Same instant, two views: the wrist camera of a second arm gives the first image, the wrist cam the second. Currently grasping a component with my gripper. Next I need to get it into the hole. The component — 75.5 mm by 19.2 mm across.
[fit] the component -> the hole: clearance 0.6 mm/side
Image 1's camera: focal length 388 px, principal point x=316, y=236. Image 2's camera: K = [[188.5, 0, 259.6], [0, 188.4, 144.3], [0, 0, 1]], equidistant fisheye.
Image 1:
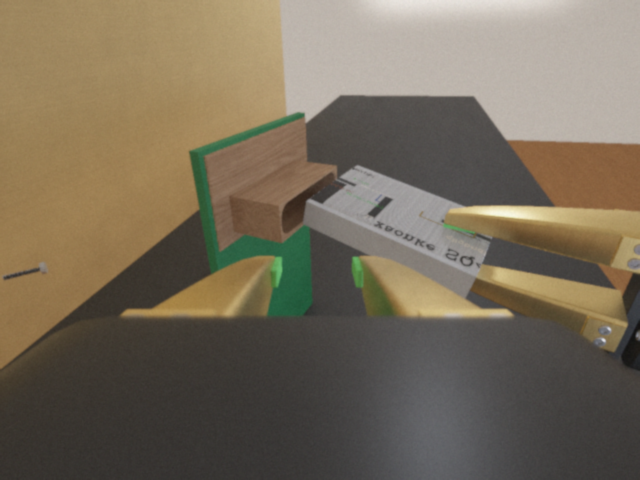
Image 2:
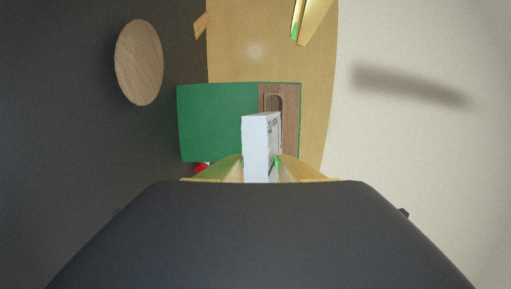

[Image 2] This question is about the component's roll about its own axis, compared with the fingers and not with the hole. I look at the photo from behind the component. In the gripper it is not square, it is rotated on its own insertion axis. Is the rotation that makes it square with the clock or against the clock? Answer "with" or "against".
with

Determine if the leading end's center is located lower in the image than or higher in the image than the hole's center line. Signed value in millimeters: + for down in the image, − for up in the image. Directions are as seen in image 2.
+20.1

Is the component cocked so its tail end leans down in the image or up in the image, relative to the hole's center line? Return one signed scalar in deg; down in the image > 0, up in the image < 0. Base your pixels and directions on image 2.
-3

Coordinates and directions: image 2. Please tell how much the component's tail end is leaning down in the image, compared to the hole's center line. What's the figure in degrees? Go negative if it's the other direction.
-3

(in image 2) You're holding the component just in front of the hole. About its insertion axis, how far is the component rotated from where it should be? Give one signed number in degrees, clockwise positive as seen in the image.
-2°

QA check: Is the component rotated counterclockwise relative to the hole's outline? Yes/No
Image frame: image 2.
Yes

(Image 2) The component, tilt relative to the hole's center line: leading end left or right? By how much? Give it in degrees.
Right, 13 deg

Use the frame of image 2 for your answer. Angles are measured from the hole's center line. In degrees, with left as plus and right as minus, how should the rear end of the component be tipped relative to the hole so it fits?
-13°
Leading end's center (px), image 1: x=332, y=191
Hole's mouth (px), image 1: x=312, y=200
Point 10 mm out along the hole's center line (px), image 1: x=325, y=203
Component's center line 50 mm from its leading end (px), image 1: x=397, y=219
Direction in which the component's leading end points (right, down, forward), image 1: [-0.85, -0.40, 0.34]
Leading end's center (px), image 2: x=274, y=141
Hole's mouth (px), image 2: x=273, y=125
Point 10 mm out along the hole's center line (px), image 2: x=274, y=126
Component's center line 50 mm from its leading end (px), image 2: x=267, y=150
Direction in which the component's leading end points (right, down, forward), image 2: [0.20, -0.20, 0.96]
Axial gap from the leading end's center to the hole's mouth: 6.0 mm
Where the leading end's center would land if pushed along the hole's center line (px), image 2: x=273, y=140
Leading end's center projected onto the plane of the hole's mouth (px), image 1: x=325, y=190
